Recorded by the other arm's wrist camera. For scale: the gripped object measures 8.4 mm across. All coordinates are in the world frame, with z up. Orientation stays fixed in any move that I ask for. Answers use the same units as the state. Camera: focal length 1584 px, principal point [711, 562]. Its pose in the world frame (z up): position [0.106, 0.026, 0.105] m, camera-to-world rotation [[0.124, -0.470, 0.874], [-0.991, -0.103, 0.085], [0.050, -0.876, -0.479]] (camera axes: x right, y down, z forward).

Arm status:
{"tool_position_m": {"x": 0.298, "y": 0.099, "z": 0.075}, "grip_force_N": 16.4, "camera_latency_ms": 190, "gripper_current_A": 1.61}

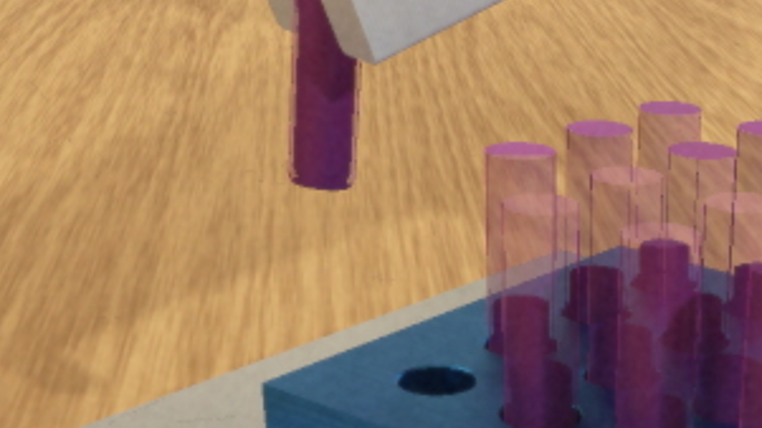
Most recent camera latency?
190 ms
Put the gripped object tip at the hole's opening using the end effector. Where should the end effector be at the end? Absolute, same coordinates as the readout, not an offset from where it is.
{"x": 0.277, "y": 0.079, "z": 0.058}
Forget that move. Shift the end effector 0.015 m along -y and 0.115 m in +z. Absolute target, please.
{"x": 0.298, "y": 0.084, "z": 0.190}
